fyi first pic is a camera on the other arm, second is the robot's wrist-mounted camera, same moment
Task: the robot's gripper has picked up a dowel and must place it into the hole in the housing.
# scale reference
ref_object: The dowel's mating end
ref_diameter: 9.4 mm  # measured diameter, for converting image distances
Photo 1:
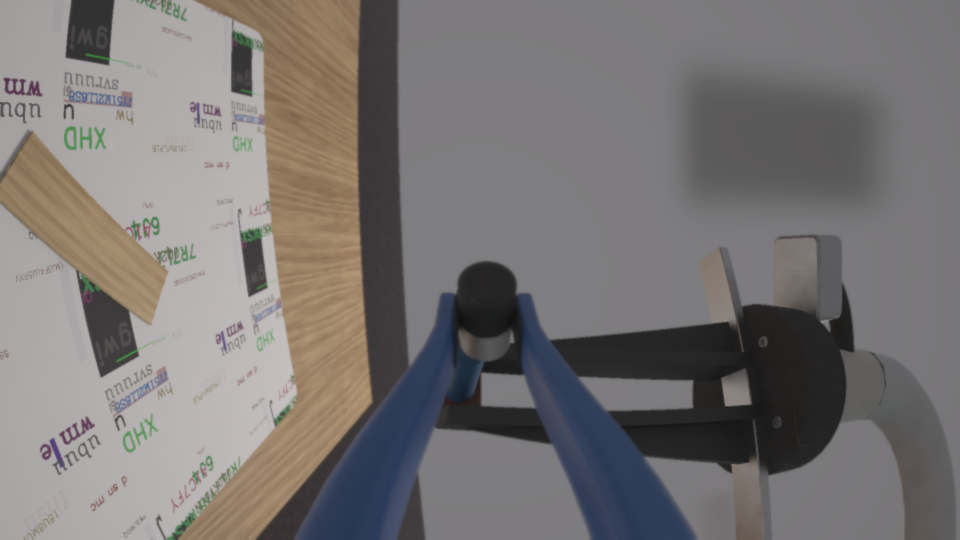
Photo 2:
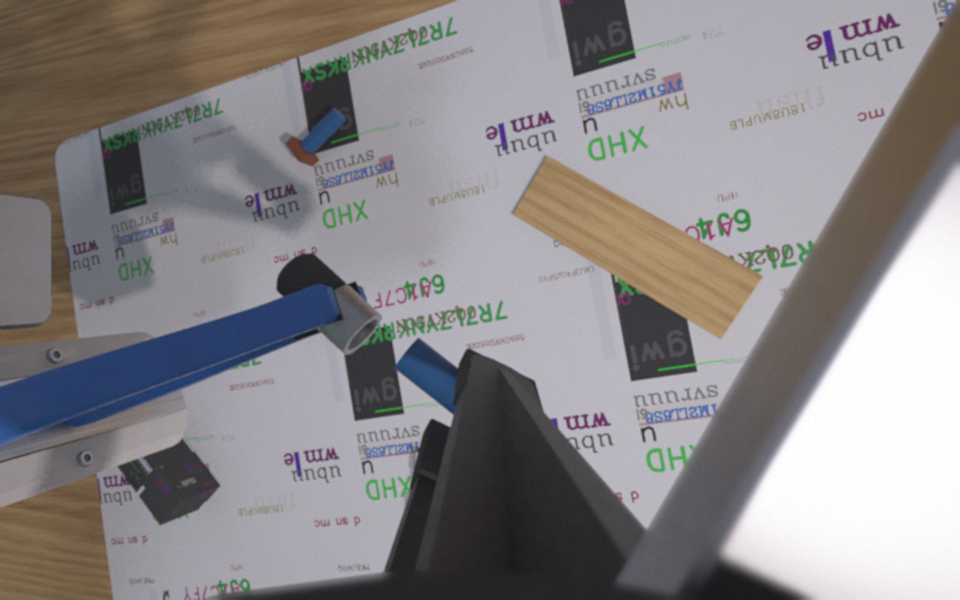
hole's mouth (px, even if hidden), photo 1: (485, 339)
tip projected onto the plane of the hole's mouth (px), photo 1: (469, 330)
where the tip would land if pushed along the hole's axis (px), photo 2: (376, 325)
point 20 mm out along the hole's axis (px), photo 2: (424, 391)
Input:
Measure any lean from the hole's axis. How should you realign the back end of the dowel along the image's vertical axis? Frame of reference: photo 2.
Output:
Tilt it down
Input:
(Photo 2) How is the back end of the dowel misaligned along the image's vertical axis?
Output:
Tilted up
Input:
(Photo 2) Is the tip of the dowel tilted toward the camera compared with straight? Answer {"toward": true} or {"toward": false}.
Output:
{"toward": true}
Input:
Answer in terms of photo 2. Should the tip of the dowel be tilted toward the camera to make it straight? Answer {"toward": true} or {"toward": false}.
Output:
{"toward": false}
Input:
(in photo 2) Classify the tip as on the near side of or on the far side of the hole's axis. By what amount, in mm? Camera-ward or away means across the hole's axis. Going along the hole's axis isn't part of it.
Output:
3.0 mm to the far side
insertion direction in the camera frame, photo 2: [-0.74, -0.65, 0.16]
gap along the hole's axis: 10.1 mm
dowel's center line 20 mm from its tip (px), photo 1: (462, 379)
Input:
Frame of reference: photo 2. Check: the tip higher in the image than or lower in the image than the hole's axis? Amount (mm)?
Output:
3.8 mm higher
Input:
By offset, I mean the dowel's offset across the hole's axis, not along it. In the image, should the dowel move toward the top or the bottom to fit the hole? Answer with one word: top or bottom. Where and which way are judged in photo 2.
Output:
bottom
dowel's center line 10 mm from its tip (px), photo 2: (439, 378)
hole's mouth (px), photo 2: (363, 334)
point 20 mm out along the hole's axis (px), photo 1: (483, 374)
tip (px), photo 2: (406, 352)
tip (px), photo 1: (469, 349)
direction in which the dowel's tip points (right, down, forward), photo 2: [-0.79, -0.61, 0.05]
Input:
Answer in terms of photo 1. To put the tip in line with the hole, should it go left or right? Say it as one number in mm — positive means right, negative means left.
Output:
4.1
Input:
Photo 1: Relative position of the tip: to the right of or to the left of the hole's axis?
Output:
left
